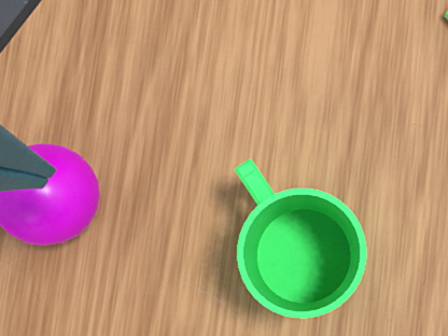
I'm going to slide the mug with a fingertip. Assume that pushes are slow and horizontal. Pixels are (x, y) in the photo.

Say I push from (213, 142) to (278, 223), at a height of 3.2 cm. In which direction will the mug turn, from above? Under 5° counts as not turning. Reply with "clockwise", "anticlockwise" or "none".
none
